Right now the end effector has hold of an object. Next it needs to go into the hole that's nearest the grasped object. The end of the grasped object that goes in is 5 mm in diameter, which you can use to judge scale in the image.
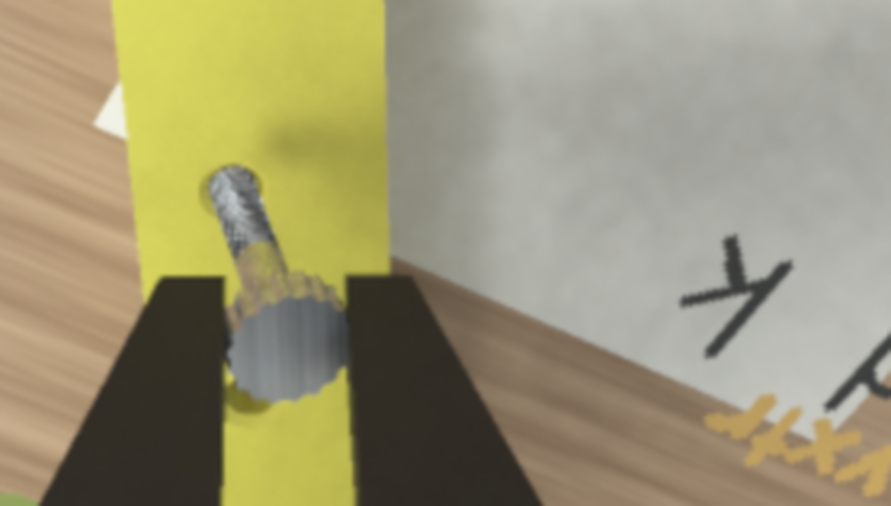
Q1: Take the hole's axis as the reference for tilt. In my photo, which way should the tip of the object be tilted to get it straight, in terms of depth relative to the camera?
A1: Toward the camera
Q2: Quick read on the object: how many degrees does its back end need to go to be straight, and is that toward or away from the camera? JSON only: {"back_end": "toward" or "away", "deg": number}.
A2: {"back_end": "away", "deg": 4}
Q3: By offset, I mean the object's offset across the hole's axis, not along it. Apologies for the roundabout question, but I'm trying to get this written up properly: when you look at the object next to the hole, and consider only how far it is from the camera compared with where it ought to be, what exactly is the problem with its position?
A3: It's too close to the camera
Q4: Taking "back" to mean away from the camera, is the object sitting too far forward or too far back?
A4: too far forward
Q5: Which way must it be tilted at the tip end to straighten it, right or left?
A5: right
